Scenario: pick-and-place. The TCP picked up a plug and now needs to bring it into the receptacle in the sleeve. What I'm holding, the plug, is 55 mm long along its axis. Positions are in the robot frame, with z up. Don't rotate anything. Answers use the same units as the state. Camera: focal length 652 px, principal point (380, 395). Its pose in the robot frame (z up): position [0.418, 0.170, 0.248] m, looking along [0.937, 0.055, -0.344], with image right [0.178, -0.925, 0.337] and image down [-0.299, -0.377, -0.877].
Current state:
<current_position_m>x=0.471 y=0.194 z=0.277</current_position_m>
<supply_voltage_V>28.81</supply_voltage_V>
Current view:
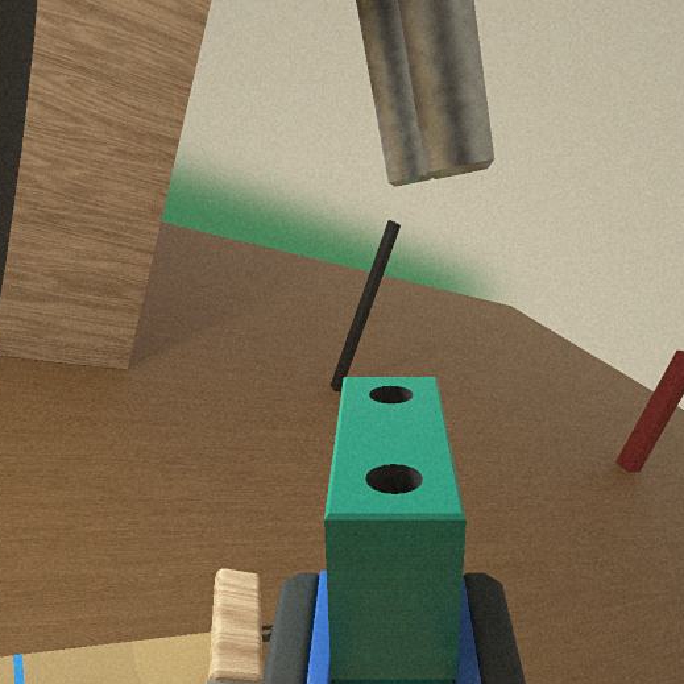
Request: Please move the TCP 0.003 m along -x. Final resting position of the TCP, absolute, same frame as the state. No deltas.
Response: x=0.468 y=0.194 z=0.277
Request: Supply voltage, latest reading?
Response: 28.81 V
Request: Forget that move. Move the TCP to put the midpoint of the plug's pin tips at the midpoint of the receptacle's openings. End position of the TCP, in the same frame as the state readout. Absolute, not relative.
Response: x=0.482 y=0.190 z=0.252
